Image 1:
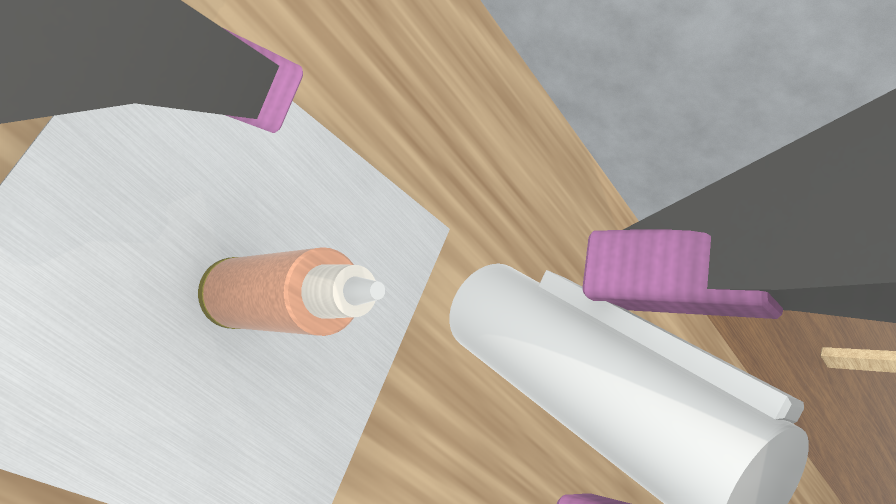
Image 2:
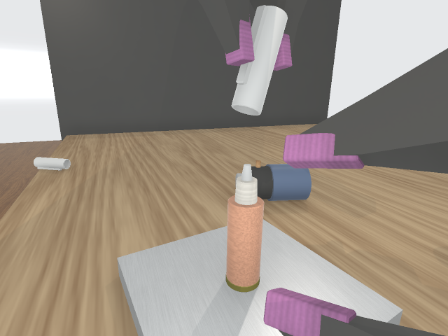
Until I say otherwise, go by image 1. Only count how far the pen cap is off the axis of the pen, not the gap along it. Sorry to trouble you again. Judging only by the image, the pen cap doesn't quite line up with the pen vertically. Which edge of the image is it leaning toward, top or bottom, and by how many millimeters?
Bottom, 2.6 mm

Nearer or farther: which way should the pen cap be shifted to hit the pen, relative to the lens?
Nearer

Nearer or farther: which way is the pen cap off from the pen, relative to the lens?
Farther

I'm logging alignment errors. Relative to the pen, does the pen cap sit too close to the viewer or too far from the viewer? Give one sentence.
It sits too far from the viewer.

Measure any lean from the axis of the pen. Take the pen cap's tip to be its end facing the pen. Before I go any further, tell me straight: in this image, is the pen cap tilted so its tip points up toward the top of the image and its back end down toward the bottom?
Yes

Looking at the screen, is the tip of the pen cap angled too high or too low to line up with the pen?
Too high

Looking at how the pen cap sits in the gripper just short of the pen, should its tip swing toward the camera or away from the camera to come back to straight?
Its tip should swing 4.7° toward the camera.
